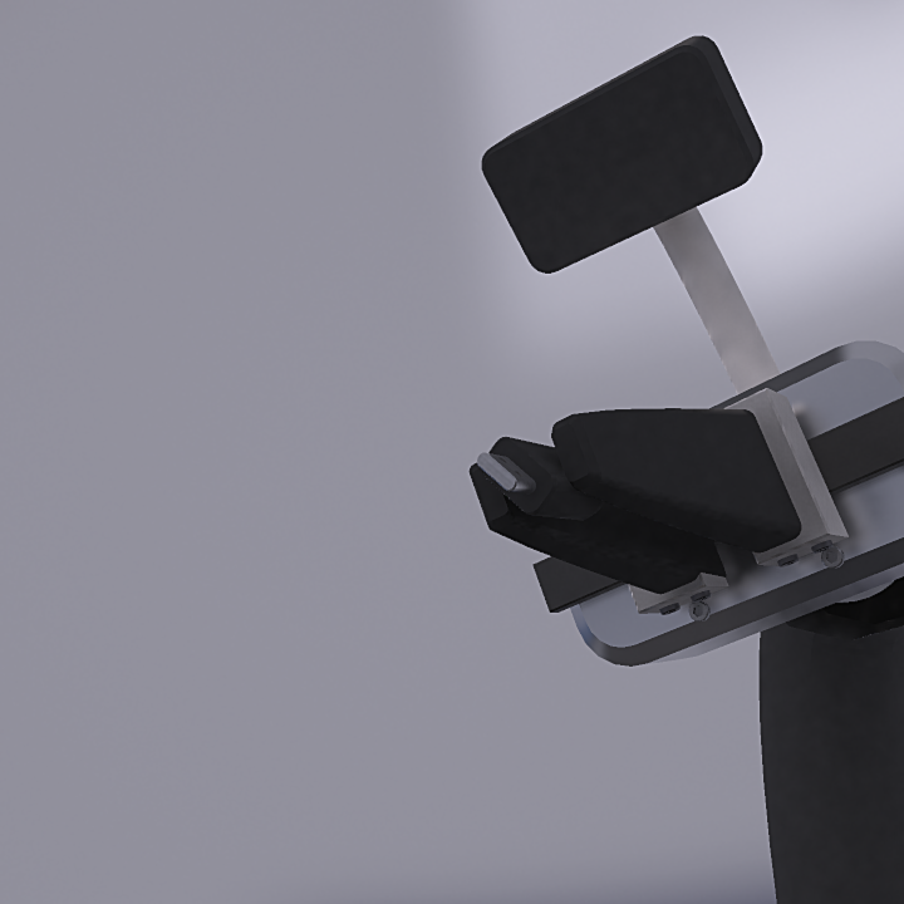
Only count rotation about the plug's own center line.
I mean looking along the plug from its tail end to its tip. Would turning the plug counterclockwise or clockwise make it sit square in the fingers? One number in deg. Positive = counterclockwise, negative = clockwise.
29
